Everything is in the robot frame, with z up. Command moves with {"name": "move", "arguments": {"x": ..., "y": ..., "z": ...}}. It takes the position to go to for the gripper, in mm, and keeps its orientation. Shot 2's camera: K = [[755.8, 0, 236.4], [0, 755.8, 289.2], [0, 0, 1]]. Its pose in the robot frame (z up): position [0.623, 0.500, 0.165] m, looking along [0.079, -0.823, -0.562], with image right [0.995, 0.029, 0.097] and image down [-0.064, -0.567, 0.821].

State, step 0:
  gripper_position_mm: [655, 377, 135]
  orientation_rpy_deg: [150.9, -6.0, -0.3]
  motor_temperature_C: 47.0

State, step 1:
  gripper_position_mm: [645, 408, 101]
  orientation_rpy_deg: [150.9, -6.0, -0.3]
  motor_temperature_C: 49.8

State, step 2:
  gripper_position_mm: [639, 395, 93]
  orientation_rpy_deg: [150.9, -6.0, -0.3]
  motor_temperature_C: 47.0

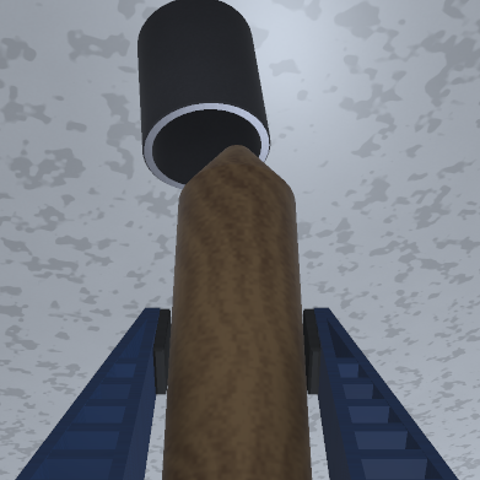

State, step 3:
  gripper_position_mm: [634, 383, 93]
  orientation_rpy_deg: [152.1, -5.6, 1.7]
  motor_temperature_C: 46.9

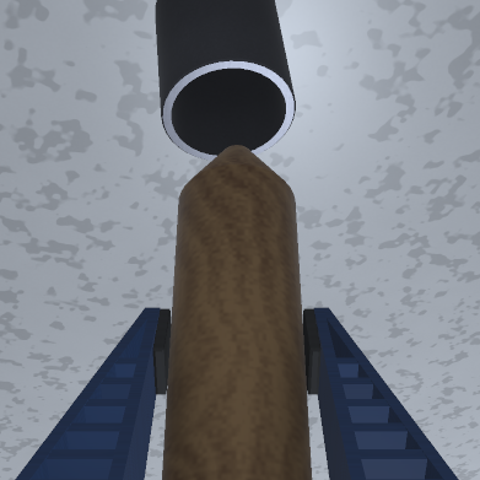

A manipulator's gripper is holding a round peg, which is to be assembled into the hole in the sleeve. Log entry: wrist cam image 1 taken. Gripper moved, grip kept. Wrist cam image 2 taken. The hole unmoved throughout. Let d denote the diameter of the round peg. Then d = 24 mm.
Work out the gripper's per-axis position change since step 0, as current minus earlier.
[-21, 6, -42]

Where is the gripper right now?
[634, 383, 93]

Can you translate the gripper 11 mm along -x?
{"name": "move", "arguments": {"x": 623, "y": 383, "z": 93}}

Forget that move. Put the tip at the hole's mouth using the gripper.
{"name": "move", "arguments": {"x": 633, "y": 384, "z": 81}}

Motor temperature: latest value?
46.9 C
